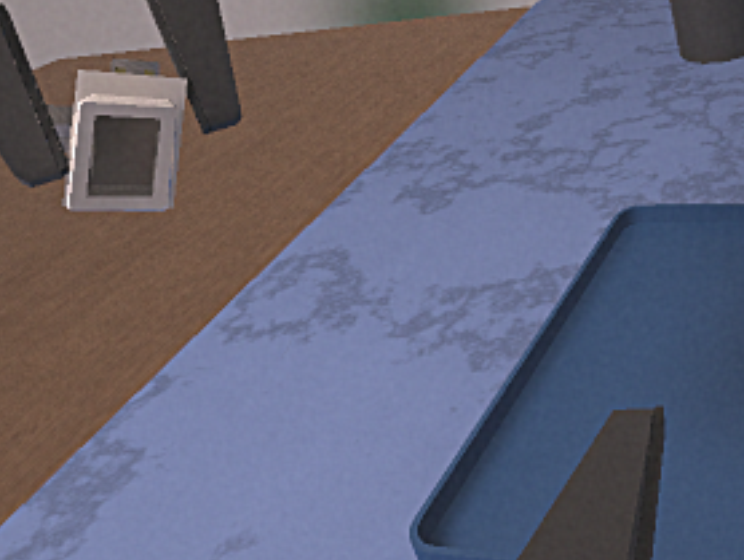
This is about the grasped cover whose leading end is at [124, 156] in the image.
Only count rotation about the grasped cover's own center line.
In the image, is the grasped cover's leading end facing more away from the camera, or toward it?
toward
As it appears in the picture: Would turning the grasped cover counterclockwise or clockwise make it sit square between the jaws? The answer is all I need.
counterclockwise
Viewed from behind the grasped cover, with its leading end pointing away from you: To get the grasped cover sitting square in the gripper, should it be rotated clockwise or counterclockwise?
clockwise
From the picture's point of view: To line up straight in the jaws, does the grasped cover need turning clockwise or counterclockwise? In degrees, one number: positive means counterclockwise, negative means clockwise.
24
